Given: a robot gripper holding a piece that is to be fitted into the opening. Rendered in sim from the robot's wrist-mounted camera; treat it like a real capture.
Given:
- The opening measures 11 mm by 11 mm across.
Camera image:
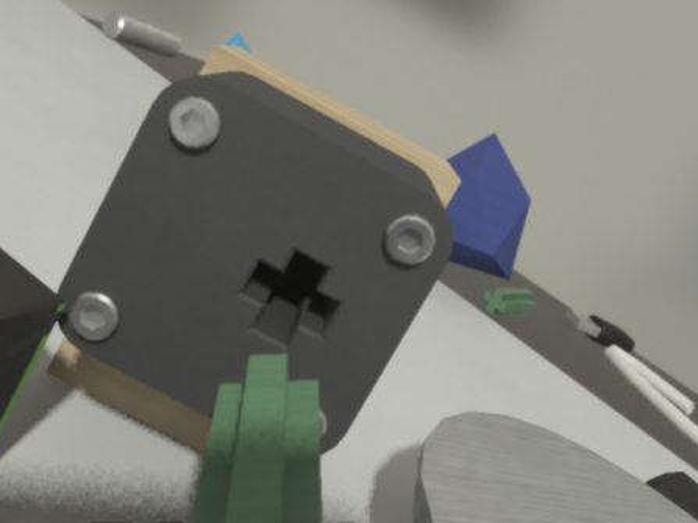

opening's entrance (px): (290,299)
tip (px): (270,394)
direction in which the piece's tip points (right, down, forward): [-0.08, -0.23, 0.97]
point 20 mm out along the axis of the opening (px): (265,377)
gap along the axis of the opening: 9.9 mm
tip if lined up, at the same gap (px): (279,332)
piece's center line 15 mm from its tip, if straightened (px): (245,481)
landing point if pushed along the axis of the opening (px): (281,354)

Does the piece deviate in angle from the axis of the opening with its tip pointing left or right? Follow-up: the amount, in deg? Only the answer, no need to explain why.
left, 7°

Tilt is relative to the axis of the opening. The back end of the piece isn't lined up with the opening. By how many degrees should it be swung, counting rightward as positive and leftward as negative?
-7°

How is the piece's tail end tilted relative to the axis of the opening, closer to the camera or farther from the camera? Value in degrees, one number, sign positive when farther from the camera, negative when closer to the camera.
4

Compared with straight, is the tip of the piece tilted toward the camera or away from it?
The tip is tilted 4° toward the camera.

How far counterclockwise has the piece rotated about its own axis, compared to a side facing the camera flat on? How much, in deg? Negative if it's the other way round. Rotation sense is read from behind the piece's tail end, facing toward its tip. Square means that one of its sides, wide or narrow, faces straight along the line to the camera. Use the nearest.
6

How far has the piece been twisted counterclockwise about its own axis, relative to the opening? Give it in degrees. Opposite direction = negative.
29

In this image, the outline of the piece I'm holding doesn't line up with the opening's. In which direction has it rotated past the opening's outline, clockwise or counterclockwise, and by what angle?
Counterclockwise, 29°.

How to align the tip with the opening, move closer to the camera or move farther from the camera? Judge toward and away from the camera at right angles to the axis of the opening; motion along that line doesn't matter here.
closer

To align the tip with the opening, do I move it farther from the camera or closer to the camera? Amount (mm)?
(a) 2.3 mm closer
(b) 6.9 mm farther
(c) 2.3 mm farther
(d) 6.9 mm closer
d
